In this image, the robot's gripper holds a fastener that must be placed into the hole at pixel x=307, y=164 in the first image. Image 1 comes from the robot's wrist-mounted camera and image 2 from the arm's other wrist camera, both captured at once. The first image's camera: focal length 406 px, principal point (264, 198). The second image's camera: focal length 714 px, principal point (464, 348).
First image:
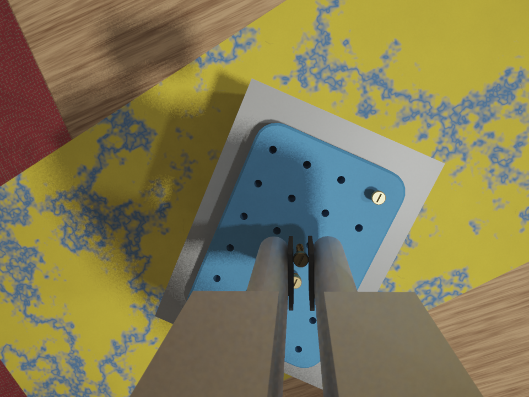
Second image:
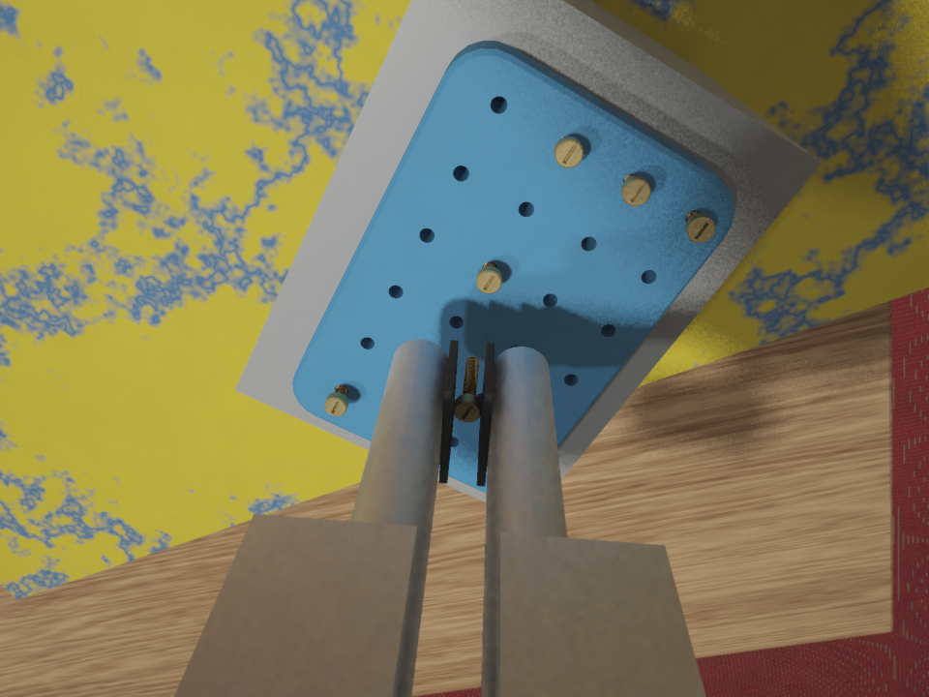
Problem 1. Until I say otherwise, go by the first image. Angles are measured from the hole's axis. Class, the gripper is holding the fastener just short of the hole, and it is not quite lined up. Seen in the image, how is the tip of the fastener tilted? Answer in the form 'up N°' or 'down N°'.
down 2°
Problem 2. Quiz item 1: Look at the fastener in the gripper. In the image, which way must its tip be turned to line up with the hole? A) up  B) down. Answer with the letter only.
A
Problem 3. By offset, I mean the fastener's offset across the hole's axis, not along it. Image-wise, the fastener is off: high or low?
Low
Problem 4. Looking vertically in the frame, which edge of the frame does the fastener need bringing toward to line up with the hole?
The top edge
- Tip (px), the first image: (299, 246)
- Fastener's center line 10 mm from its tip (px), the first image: (300, 253)
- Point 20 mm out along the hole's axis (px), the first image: (308, 170)
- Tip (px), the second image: (472, 361)
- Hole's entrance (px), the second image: (452, 442)
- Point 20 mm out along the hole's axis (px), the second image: (447, 493)
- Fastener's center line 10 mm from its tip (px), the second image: (470, 387)
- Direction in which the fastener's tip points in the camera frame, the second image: [0.07, -0.54, 0.84]
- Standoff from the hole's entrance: 12.0 mm
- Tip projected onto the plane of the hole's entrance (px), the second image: (475, 335)
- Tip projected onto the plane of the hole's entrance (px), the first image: (299, 238)
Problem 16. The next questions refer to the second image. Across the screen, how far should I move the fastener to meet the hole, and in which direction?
2.9 mm to the left
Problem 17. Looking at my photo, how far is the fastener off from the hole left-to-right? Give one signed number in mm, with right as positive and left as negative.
+2.9 mm
